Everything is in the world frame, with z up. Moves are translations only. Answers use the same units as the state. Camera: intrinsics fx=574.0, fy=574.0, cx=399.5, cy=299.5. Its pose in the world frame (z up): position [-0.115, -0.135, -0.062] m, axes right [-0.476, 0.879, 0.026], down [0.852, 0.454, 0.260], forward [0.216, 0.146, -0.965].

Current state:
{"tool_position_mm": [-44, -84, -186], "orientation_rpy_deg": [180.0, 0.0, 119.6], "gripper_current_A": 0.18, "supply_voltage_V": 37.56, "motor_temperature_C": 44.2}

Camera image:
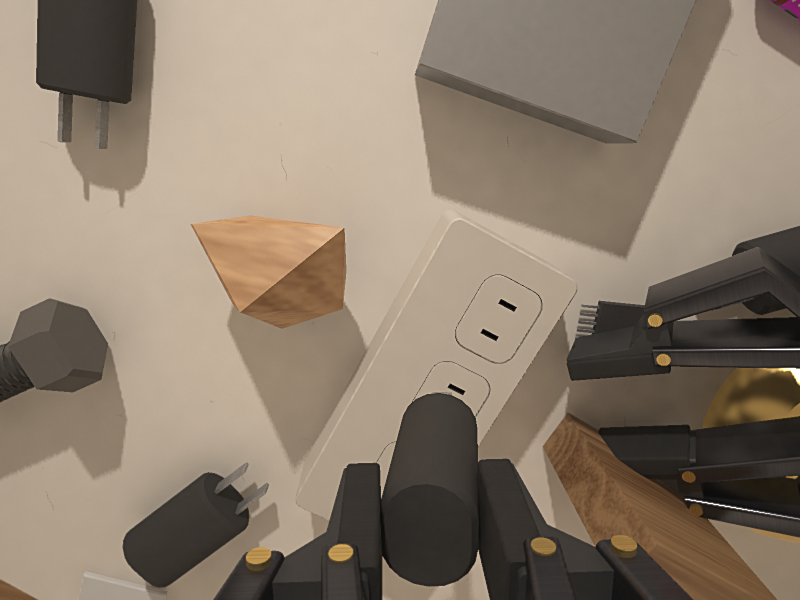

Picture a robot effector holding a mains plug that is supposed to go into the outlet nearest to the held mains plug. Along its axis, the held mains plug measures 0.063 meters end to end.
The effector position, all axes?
[-44, -84, -186]
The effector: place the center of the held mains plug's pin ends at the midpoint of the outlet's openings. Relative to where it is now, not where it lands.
[6, 9, -25]
